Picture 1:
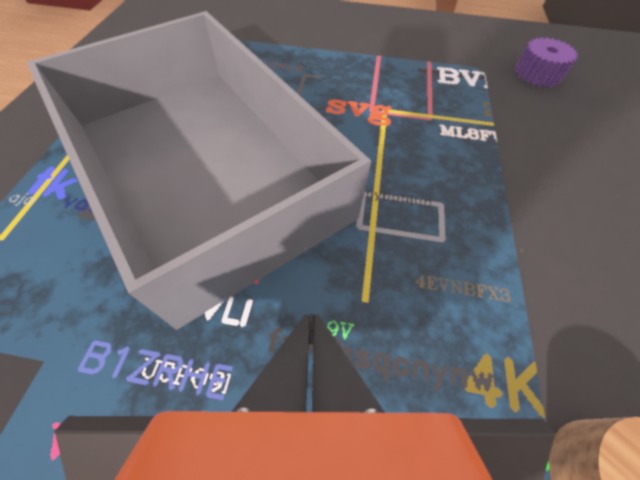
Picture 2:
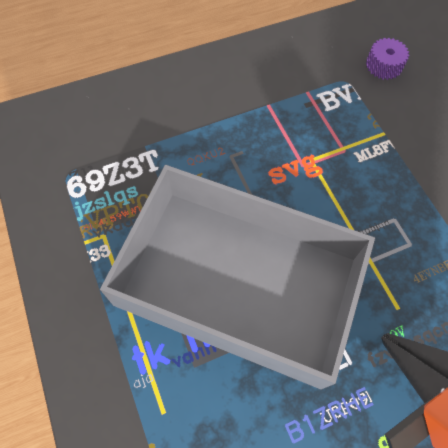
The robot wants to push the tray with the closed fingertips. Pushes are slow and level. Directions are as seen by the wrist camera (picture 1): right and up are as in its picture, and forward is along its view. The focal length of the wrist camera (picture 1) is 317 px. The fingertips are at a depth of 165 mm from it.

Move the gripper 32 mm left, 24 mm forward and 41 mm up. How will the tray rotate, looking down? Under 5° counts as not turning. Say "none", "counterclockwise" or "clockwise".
none

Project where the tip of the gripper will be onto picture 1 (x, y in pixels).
[258, 242]

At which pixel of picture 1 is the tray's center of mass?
[198, 150]

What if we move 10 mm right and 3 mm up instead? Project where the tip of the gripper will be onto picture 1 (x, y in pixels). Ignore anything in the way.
[330, 314]

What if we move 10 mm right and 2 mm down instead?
[331, 325]
